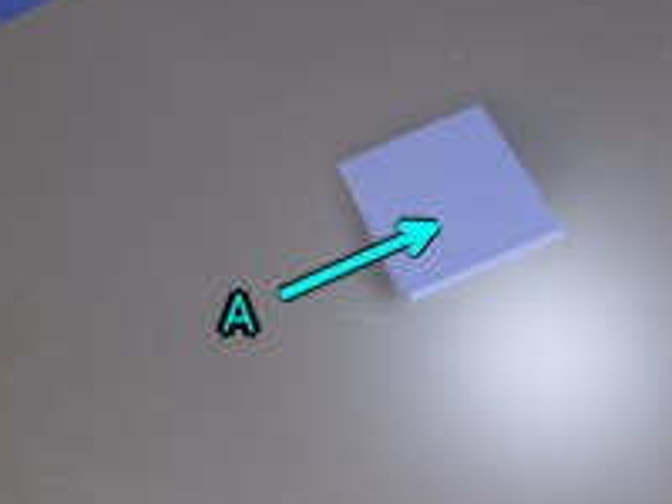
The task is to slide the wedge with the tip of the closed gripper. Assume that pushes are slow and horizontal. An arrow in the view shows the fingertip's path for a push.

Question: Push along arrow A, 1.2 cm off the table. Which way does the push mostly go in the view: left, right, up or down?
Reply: right

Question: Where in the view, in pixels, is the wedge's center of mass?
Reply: (453, 218)

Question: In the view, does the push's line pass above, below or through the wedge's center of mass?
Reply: Through it

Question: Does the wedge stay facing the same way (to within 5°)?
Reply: Yes.
